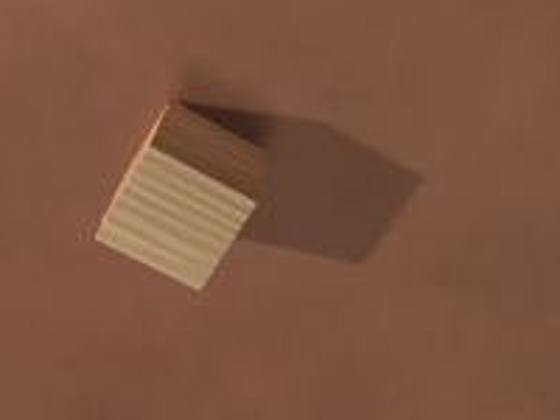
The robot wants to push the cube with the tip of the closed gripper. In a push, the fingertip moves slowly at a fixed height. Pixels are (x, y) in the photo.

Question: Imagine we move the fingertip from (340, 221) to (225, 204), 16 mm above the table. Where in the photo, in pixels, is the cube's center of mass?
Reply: (184, 193)

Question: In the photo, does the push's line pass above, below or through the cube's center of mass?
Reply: Through it

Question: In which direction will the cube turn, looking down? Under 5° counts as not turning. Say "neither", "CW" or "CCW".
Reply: neither
